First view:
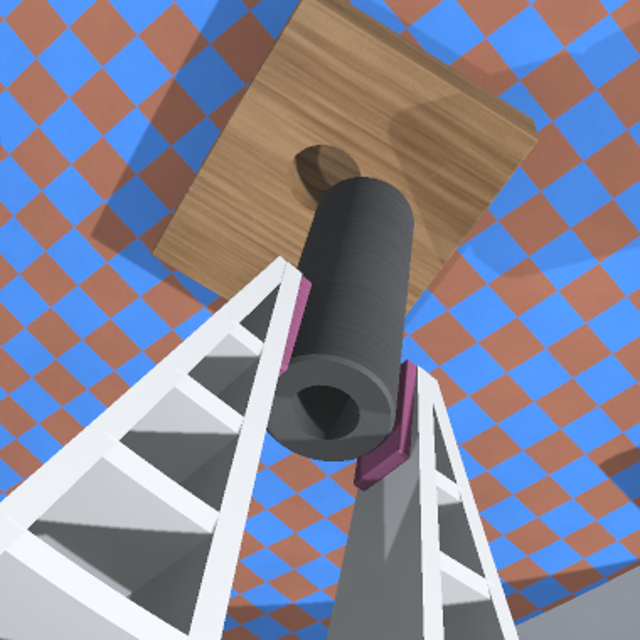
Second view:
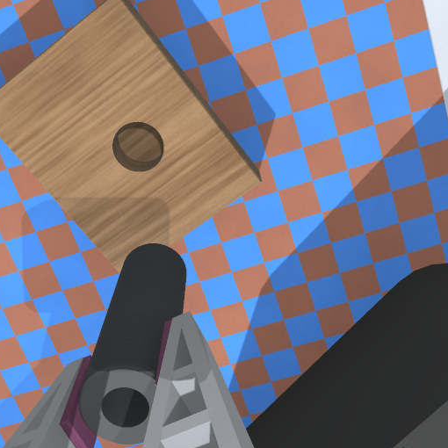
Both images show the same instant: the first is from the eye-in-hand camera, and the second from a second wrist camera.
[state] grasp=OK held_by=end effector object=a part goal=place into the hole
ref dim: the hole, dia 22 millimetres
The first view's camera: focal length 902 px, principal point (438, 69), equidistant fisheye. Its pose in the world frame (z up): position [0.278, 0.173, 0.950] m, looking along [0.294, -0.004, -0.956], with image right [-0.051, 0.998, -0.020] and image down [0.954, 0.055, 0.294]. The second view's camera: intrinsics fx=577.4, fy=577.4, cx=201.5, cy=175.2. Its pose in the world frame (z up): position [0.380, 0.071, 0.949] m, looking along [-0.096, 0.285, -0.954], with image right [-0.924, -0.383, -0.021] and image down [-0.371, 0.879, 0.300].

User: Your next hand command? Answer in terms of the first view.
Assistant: Shift the part 12.2 mm left and 25.0 mm farther from the camera. Then slide it straight in.
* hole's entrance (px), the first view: (324, 179)
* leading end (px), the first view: (364, 222)
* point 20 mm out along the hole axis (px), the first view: (314, 209)
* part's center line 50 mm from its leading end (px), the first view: (335, 359)
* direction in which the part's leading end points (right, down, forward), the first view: [0.02, -0.29, 0.96]
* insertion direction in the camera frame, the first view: [0.02, -0.29, 0.96]
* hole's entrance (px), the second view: (138, 147)
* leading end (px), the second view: (154, 272)
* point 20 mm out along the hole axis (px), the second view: (131, 160)
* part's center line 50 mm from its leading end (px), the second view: (133, 367)
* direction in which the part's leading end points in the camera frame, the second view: [0.02, -0.30, 0.95]
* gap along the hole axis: 67.2 mm
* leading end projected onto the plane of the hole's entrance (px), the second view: (169, 201)
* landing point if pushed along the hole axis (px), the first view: (387, 114)

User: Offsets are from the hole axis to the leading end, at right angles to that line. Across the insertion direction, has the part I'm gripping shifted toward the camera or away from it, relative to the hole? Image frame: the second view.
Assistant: It has shifted away from the camera.

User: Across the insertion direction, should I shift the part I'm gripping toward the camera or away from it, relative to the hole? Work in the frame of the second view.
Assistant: I should shift it toward the camera.

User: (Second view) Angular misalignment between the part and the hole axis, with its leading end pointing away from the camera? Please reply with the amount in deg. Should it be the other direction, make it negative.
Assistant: 0

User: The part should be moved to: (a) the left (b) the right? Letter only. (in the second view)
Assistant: a

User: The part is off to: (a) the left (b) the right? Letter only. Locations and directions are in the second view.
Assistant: b
